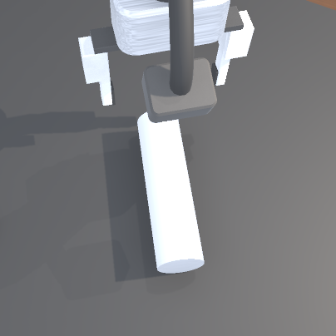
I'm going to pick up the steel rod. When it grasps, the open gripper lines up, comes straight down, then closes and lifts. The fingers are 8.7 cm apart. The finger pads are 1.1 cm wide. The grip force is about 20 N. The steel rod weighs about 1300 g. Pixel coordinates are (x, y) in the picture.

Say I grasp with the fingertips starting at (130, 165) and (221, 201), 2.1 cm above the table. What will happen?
It slips out of the fingers as they lift.
